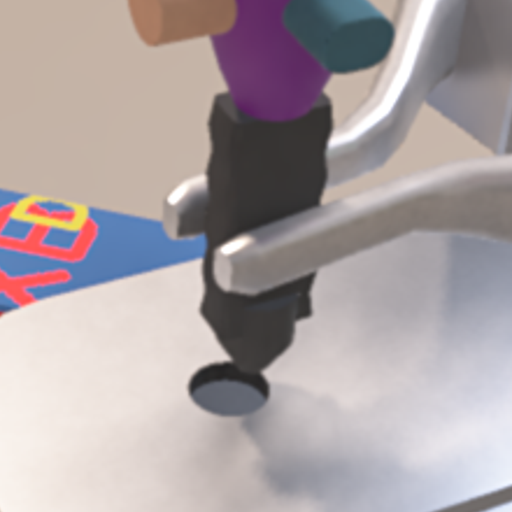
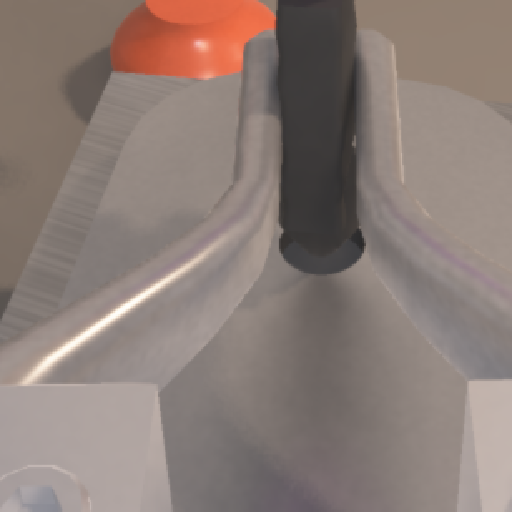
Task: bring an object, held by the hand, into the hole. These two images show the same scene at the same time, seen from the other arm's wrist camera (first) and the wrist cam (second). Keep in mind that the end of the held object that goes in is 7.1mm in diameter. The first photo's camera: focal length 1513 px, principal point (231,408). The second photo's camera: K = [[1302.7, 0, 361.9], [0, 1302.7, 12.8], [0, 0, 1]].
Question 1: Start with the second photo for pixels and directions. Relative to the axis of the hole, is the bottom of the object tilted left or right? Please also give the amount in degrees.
0 degrees

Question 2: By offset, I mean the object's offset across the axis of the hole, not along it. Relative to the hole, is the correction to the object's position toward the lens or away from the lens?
Away from the lens

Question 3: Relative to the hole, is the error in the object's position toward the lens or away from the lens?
Toward the lens

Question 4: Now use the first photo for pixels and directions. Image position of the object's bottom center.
(251,362)

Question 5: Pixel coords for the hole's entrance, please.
(229,388)

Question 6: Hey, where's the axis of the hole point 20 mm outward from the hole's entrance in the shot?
(241,202)

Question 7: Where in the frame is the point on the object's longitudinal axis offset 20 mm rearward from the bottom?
(267,172)

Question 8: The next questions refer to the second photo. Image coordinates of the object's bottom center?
(320,243)

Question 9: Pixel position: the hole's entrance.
(322,243)

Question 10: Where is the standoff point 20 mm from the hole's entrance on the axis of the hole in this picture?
(319,55)

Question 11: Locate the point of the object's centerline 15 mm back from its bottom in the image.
(318,102)

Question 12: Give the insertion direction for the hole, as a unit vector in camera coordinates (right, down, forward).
[-0.01, 0.82, 0.57]

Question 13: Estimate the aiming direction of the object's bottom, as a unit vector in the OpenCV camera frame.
[-0.01, 0.82, 0.57]

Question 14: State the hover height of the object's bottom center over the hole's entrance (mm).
2.2 mm

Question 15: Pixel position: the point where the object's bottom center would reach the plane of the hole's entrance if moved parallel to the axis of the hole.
(320,262)

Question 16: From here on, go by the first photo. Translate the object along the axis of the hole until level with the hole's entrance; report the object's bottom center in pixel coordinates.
(250,380)

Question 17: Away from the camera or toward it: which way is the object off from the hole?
away
